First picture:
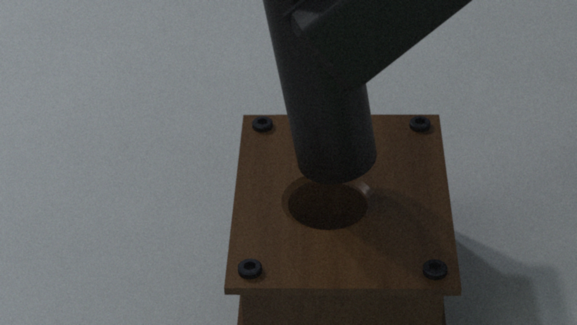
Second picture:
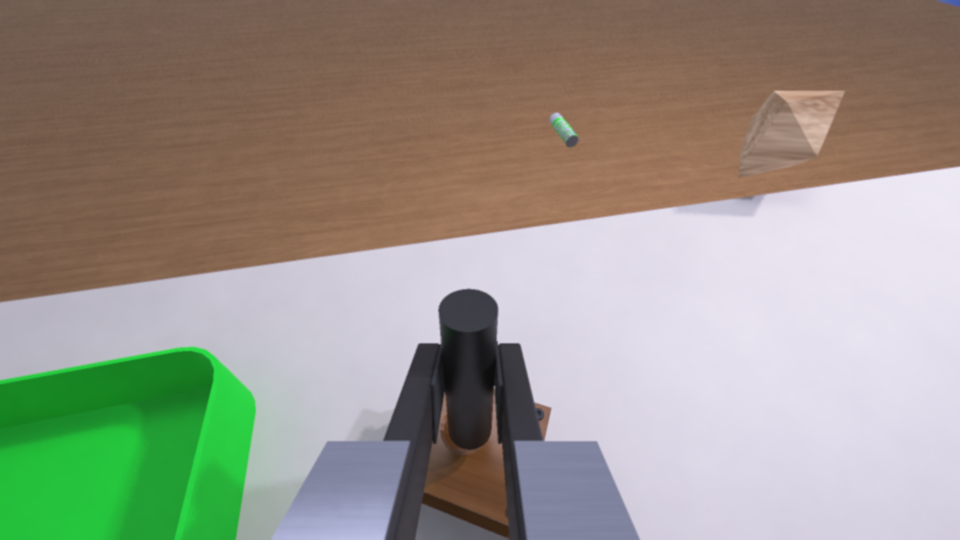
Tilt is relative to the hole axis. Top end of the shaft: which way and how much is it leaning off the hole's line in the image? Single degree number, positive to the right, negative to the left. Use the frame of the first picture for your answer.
-8°
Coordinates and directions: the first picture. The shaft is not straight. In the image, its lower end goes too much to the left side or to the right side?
right
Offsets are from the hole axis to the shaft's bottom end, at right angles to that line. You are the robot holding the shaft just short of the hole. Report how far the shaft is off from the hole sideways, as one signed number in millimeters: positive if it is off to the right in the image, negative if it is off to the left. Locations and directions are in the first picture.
+2 mm
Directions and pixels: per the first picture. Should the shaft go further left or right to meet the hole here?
left
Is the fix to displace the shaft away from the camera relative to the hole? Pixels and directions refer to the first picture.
No
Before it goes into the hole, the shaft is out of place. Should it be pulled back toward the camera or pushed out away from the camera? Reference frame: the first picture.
Pulled back
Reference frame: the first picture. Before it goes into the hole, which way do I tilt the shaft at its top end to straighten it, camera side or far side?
Far side
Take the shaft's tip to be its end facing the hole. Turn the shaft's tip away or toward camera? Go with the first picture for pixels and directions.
toward
